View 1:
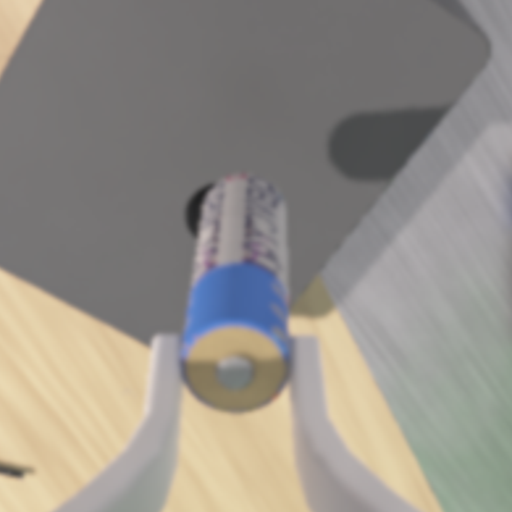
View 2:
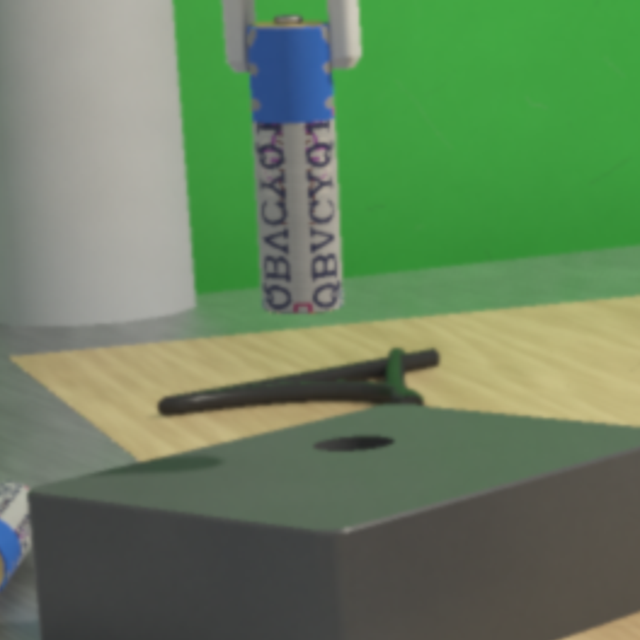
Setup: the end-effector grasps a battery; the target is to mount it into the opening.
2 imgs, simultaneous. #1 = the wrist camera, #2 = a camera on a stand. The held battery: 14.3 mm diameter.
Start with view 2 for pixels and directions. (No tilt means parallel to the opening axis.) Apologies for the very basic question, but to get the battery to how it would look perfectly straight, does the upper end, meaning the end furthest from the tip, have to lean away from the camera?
Yes
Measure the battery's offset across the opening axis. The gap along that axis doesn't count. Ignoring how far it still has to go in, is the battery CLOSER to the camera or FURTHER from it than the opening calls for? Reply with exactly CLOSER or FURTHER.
CLOSER
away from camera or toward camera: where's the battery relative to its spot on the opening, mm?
toward camera, 13 mm
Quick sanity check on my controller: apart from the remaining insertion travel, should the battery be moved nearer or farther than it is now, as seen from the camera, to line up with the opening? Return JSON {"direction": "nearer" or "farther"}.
{"direction": "farther"}
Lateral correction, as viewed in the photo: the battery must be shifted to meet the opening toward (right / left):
Right
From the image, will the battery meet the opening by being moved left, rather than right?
No
